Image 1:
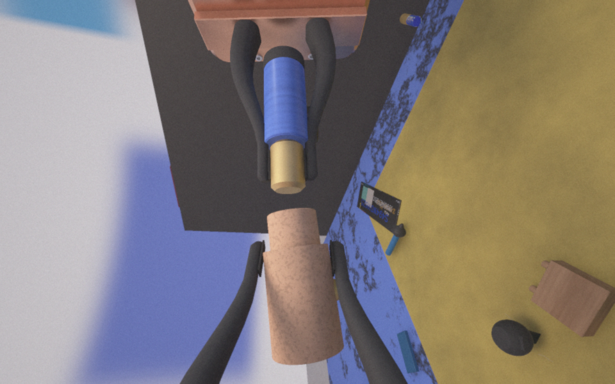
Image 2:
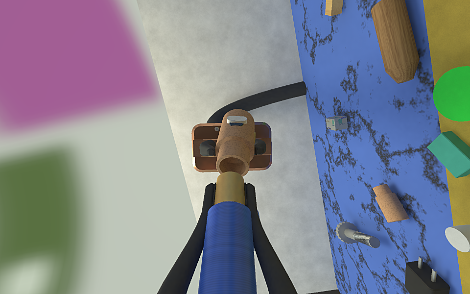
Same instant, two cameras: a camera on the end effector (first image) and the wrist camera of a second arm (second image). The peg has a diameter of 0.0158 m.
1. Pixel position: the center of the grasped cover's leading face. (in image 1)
(291, 213)
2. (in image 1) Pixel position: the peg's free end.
(288, 190)
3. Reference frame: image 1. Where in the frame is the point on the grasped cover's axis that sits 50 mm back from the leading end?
(307, 339)
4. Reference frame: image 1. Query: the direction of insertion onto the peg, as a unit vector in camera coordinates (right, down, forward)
[-0.05, -0.96, 0.27]
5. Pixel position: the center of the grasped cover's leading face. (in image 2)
(232, 167)
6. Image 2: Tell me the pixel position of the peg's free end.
(230, 178)
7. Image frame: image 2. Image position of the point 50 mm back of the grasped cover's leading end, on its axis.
(238, 125)
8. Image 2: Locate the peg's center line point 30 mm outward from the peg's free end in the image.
(231, 146)
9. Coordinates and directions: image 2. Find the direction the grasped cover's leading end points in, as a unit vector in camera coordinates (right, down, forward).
[-0.08, 0.62, -0.78]
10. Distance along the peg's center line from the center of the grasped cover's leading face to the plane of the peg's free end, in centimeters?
1.12 cm
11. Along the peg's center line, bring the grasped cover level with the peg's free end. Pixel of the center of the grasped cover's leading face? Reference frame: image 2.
(232, 180)
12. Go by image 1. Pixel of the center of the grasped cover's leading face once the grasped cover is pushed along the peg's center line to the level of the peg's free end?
(290, 189)
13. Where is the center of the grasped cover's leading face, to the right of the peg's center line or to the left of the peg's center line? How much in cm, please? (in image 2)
right, 0.12 cm
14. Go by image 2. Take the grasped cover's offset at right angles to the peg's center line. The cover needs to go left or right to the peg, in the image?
Left
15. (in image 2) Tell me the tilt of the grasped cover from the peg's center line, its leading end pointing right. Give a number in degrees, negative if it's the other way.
-5
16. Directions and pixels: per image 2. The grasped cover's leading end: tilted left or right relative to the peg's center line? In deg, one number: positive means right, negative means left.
-5
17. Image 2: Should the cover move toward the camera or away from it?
toward
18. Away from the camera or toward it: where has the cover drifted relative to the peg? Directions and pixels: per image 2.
Away from it
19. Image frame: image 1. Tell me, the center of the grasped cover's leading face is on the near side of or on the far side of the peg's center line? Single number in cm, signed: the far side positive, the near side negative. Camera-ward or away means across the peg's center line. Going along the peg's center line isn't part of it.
-0.17
